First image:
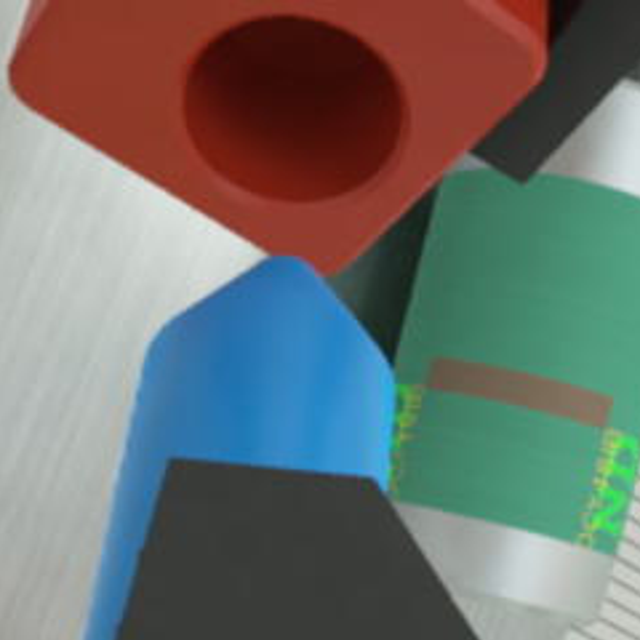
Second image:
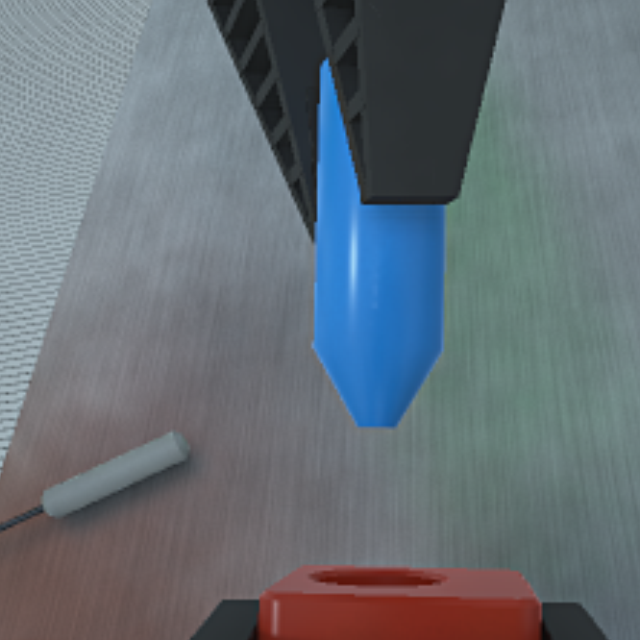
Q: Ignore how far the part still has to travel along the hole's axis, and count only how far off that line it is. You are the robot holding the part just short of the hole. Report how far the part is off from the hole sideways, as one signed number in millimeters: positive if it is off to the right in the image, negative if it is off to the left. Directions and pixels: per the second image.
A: -0.9 mm
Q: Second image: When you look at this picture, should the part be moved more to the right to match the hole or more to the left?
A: right
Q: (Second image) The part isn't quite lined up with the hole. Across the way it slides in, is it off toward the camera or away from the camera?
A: toward
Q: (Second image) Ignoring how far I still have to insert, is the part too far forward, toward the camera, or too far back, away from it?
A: It's too far forward.
